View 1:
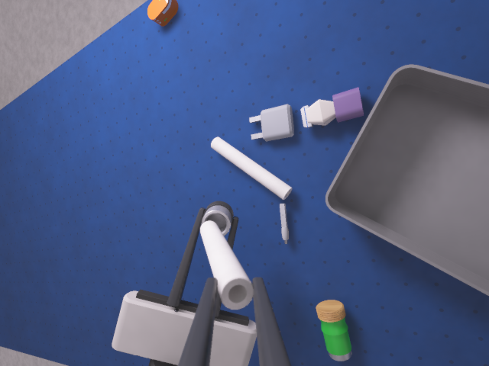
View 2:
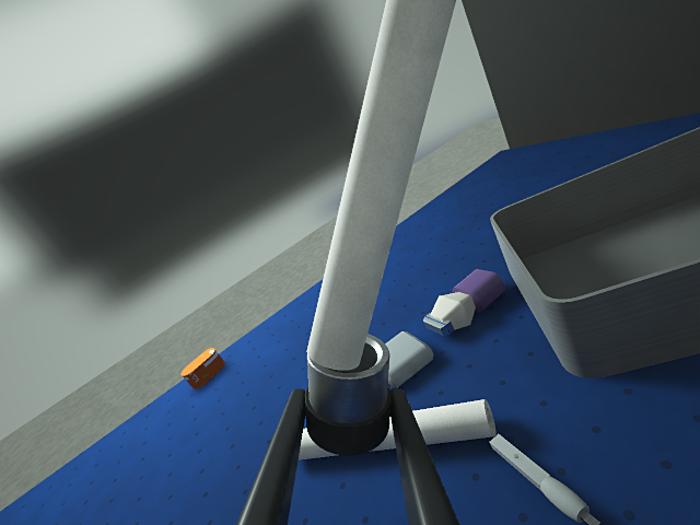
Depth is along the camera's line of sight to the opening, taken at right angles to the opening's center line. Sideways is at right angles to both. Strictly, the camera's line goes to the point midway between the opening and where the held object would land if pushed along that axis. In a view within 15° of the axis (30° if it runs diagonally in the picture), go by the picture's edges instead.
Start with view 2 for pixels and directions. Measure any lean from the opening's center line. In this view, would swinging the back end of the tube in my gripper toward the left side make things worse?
No
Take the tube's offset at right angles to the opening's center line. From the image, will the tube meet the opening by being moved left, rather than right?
No
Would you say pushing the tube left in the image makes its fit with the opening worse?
Yes
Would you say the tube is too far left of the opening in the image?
Yes
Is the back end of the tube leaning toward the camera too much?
No
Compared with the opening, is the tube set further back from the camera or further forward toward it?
Further forward
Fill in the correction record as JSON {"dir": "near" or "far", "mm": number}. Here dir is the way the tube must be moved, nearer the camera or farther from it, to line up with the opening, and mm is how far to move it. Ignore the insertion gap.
{"dir": "far", "mm": 6.2}
